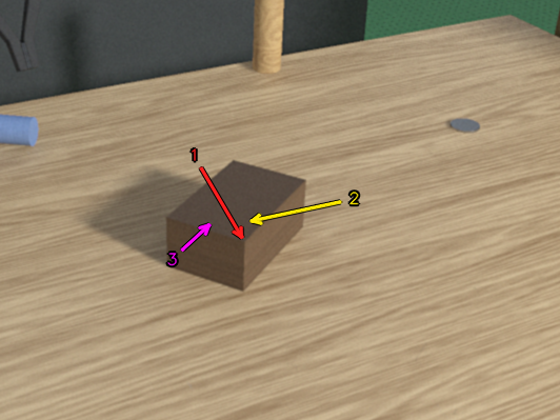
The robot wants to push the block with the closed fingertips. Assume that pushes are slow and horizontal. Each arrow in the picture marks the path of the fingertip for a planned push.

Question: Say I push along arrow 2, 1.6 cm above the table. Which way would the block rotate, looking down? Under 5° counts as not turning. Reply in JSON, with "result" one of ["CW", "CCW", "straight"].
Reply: {"result": "CCW"}
